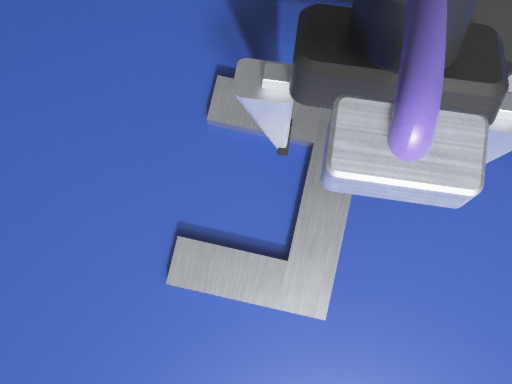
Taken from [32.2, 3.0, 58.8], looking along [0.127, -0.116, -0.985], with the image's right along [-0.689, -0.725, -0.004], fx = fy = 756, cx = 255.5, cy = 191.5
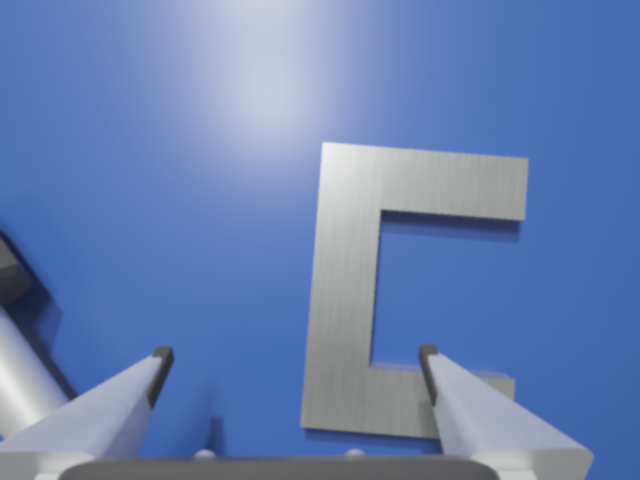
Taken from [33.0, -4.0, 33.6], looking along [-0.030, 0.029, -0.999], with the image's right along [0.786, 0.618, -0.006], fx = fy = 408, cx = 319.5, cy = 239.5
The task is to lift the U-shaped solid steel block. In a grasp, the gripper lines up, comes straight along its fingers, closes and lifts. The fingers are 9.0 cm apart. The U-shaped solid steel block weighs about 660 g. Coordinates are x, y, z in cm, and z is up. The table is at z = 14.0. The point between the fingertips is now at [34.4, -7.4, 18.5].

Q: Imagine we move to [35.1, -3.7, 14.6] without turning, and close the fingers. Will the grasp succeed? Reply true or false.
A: true

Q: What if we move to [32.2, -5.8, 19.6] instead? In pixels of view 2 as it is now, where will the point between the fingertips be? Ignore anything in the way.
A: [271, 284]

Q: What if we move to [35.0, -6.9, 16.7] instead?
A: [318, 341]

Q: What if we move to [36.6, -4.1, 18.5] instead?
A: [398, 320]

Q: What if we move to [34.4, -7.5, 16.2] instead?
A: [297, 341]

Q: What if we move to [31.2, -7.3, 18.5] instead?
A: [228, 296]

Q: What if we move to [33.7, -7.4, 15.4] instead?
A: [289, 326]
